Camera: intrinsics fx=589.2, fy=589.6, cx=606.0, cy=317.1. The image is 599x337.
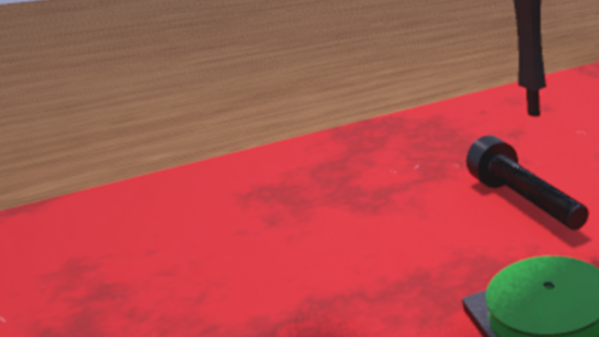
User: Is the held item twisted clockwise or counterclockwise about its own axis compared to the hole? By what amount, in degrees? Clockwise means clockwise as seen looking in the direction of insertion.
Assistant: Unclear from this view: somewhere between 8.0 degrees counterclockwise and 55.0 degrees counterclockwise. I'd look again from closer, or from another side.
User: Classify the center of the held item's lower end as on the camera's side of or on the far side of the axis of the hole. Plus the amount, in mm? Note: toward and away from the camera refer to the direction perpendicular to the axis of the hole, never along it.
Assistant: Camera's side, 7.6 mm
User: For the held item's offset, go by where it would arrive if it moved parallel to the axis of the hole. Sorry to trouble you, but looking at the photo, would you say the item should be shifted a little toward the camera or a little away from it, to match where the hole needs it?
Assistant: away
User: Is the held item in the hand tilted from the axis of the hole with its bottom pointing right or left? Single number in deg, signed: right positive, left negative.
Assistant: 0.0
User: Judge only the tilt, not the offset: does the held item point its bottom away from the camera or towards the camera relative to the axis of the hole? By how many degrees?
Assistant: 0.0 degrees
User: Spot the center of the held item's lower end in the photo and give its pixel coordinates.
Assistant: (534, 114)
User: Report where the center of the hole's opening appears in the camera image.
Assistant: (548, 285)
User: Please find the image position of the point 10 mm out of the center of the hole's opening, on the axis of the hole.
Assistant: (547, 261)
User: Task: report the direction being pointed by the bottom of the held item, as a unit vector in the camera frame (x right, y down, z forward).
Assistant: [-0.02, 0.76, 0.65]
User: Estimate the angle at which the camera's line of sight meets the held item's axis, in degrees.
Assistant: 68.5 degrees
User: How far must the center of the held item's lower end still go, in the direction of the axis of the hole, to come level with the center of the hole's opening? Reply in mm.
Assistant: 63.5 mm
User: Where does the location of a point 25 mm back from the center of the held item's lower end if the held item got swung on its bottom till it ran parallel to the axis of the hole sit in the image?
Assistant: (528, 13)
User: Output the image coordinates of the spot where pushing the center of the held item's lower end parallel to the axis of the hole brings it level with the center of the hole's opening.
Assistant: (544, 299)
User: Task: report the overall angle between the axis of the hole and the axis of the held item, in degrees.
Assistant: 0.0 degrees
